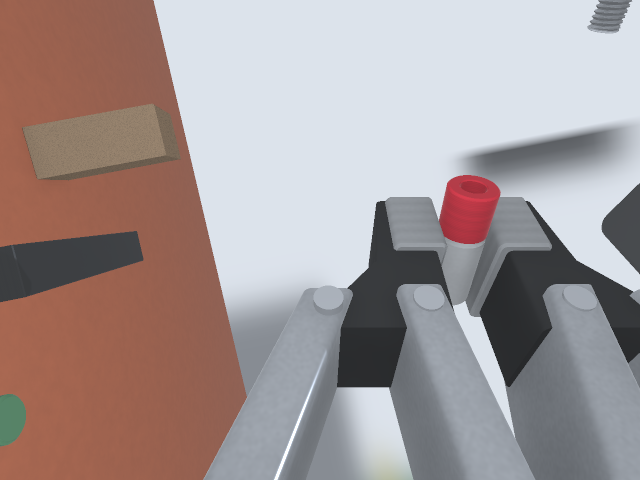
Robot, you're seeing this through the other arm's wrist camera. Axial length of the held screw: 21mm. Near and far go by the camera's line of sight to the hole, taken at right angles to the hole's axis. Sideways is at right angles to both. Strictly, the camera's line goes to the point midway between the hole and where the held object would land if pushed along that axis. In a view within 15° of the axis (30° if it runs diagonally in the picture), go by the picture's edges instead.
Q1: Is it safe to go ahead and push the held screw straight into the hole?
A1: No. Tilt the held screw's back end 3 degrees away from the camera, pivoting on its tip. Shift the held screw 11 mm left and 6 mm towards the camera. Then guide it straight in.
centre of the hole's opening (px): [473, 186]
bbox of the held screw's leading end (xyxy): [586, 26, 618, 33]
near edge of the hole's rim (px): [471, 192]
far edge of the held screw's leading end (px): [602, 26]
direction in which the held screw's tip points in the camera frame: [0.00, 0.75, 0.66]
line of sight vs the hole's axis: 62 degrees
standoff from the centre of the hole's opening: 25 mm
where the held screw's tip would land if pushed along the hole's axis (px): [541, 186]
